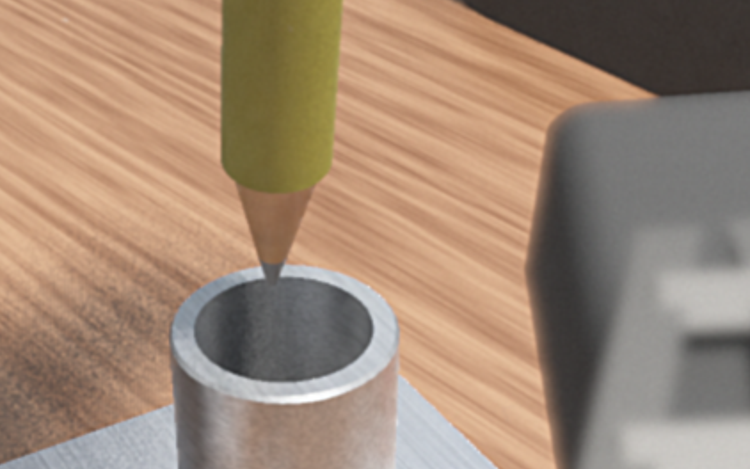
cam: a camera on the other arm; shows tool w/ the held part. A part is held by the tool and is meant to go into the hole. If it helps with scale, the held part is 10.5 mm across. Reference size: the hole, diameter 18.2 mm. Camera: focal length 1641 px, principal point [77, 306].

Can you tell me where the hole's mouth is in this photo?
[283, 327]

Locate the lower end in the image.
[271, 282]

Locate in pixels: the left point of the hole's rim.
[193, 329]

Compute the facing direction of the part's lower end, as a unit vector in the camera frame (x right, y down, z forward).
[0.06, 0.72, 0.70]

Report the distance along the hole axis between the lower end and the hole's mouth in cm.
0.39 cm

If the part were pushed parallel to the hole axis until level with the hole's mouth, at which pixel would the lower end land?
[272, 313]

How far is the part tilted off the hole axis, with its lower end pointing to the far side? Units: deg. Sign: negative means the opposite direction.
+8.5

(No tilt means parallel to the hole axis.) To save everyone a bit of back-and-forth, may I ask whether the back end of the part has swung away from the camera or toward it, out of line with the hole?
Toward

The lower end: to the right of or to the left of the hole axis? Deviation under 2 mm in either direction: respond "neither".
neither

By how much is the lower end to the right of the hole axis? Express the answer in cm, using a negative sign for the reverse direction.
-0.11

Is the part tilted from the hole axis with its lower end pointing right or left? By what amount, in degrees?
left, 2.5°

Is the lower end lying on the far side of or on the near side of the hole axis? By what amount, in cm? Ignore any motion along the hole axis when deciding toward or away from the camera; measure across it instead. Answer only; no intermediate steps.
far side, 0.24 cm
